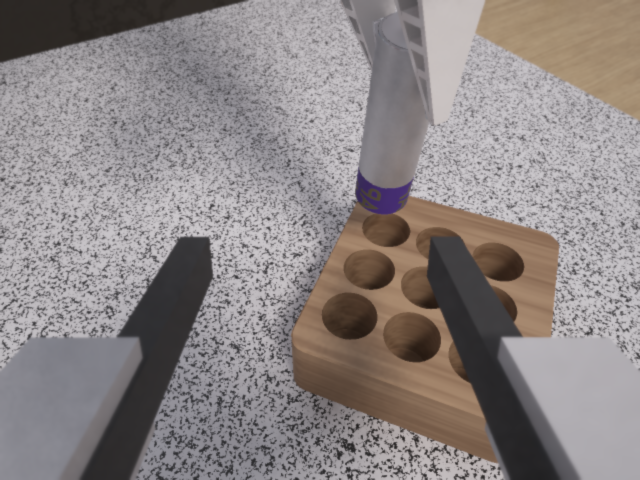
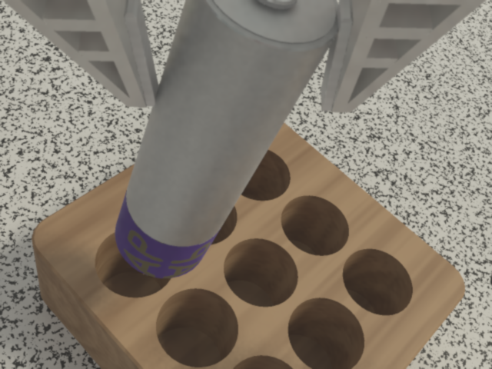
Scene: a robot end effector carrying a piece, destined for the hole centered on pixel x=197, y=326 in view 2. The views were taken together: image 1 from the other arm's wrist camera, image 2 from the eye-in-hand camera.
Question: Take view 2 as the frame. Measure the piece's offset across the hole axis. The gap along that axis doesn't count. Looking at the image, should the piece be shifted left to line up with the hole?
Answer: No
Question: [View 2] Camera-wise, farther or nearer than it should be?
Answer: Farther
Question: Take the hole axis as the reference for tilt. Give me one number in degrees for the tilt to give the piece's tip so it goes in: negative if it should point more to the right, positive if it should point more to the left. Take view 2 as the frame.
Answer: -7°
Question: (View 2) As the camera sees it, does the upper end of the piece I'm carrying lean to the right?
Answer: Yes
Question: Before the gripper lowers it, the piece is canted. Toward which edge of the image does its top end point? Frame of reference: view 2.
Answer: Right
